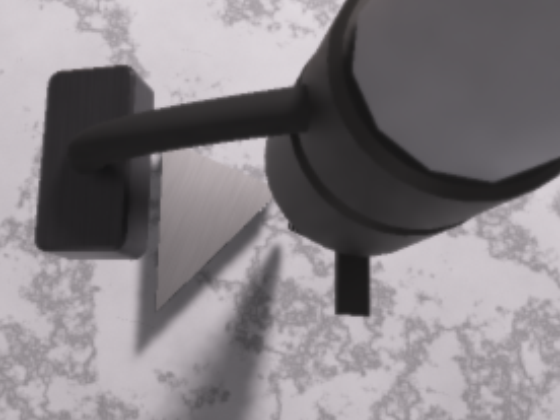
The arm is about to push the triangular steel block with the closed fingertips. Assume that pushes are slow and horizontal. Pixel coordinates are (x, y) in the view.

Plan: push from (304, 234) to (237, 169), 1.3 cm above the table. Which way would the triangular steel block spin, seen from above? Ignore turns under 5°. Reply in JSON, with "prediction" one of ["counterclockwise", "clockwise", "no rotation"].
{"prediction": "counterclockwise"}
